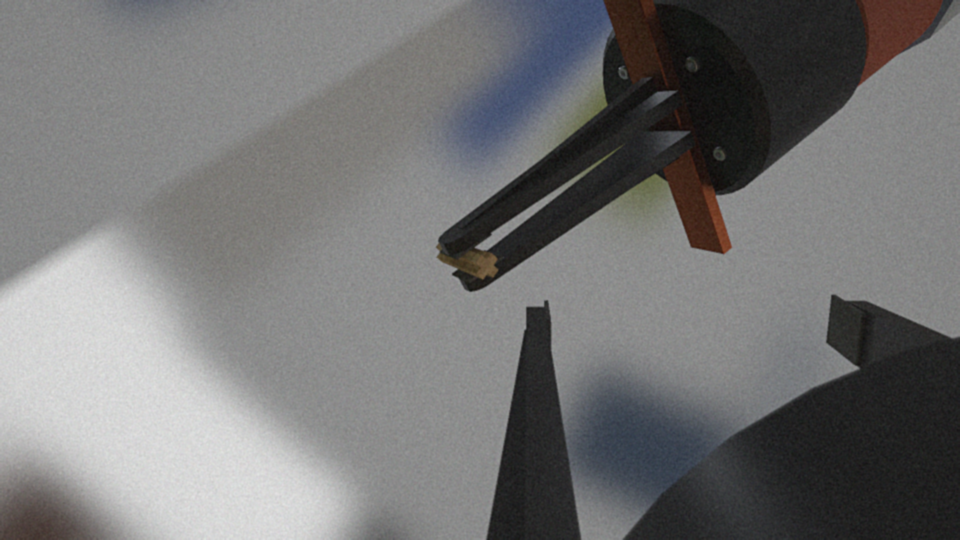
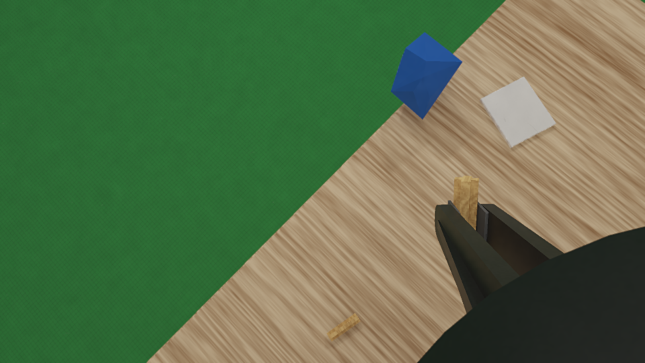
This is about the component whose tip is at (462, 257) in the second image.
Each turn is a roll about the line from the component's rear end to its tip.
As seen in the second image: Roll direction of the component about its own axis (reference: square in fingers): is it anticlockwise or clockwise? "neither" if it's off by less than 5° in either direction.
Clockwise

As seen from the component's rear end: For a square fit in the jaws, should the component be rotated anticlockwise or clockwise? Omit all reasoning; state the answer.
Anticlockwise

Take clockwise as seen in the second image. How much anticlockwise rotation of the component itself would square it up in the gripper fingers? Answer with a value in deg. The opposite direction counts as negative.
19.6
